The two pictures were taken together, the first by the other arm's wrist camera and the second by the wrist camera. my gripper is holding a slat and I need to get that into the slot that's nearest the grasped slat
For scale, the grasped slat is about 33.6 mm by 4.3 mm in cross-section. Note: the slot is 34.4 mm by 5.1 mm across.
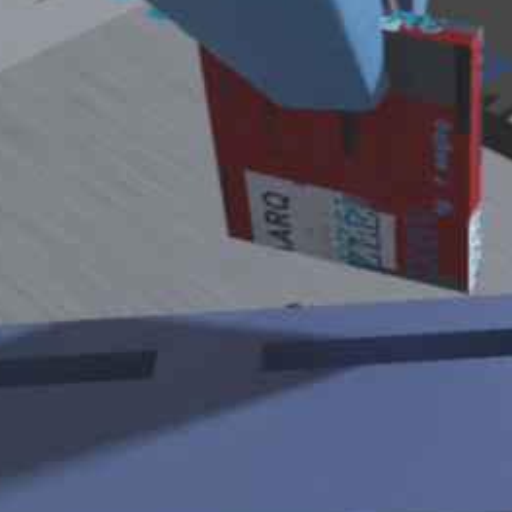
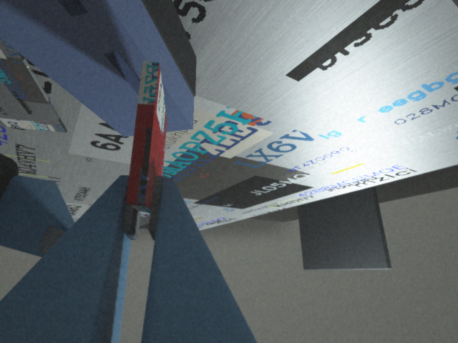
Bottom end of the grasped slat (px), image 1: [352, 255]
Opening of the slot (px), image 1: [394, 349]
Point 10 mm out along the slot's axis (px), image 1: [387, 292]
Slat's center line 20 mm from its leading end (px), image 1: [344, 136]
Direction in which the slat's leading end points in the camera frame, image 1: [-0.04, 0.77, 0.64]
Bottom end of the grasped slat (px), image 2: [157, 93]
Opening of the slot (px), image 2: [139, 87]
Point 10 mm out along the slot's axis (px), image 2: [136, 111]
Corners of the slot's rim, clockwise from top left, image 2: [103, 54], [118, 51], [165, 111], [153, 112]
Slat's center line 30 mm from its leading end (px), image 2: [148, 183]
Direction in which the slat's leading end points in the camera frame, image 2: [0.02, -0.97, 0.26]
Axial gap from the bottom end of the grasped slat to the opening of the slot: 7.8 mm
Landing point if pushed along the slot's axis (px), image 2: [159, 74]
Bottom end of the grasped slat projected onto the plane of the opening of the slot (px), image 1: [359, 298]
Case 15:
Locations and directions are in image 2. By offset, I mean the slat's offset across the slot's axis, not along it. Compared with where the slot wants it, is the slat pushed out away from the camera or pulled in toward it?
Pulled in
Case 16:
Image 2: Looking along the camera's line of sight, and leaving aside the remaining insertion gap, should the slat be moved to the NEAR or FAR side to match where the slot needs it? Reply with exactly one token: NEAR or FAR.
FAR
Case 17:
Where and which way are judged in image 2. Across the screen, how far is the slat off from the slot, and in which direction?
6.2 mm to the right
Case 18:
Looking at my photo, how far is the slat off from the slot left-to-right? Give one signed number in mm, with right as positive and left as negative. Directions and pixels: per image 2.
+6.2 mm
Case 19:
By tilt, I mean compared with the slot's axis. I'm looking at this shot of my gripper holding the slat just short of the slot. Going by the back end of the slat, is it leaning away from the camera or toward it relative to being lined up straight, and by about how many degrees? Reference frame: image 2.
Away from the camera, 5°
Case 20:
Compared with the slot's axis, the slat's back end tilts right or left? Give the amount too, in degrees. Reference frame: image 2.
Left, 1°
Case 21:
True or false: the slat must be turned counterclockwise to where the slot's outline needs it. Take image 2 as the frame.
True
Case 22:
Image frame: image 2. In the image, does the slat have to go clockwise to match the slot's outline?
No.
